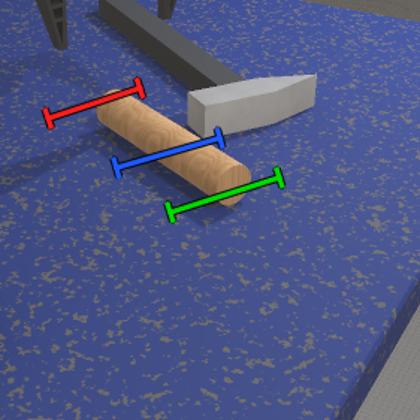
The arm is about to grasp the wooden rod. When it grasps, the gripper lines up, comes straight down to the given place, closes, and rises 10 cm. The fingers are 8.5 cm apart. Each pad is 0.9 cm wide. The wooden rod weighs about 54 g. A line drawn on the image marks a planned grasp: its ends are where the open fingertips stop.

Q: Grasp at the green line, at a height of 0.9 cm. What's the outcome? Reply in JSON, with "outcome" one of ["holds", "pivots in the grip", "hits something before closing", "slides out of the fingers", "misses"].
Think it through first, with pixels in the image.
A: Open fingertips: [170, 212] and [279, 177]
Way in: clear.
The fingers overlap it by 1.9 cm from their tips.
Width at the pads: 2.7 cm
Once gripped, the pads press on it head-on.
Weight: about 54 g
Center of mass: [168, 143], 7.0 cm horizontally from the middle of where it's gripped
The pads can hold that.
Answer: {"outcome": "holds"}
